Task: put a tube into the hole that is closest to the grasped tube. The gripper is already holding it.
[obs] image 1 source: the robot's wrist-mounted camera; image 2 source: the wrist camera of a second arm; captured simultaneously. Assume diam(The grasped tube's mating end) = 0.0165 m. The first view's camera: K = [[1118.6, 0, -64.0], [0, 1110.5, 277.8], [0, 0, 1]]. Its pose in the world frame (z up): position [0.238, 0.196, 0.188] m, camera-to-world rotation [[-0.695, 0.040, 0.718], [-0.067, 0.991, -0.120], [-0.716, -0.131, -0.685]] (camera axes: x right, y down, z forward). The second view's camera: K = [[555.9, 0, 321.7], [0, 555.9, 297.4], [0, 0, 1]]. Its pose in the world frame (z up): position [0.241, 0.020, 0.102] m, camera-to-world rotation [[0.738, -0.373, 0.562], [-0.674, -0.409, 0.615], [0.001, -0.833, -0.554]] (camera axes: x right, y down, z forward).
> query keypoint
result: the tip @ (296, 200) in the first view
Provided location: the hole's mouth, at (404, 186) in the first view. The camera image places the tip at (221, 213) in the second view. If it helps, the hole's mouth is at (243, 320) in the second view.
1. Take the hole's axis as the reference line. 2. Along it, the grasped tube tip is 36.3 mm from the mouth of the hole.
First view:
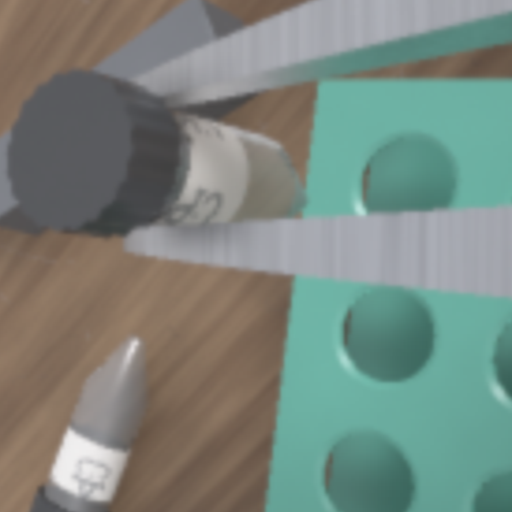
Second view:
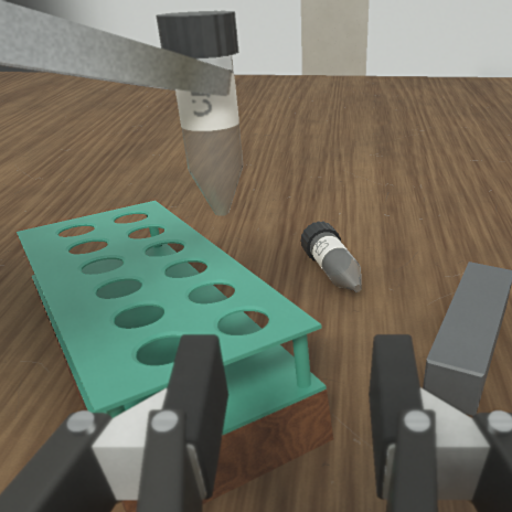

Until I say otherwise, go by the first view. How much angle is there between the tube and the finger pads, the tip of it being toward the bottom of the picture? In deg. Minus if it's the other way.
4
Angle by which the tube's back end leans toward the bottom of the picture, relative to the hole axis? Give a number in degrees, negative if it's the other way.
-3
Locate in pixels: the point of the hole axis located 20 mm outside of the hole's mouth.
(350, 177)
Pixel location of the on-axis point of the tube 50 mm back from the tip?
(96, 156)
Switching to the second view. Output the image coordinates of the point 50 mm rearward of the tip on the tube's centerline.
(199, 38)
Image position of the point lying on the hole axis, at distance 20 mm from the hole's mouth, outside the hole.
(234, 266)
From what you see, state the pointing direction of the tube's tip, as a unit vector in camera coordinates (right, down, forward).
[0.03, 0.86, 0.50]
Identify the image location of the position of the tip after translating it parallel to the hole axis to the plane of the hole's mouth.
(237, 314)
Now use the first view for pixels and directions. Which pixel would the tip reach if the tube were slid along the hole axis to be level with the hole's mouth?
(399, 212)
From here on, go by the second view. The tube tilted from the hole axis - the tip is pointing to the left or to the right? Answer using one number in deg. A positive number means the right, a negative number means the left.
-1
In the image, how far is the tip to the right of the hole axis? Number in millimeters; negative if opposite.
-1.5
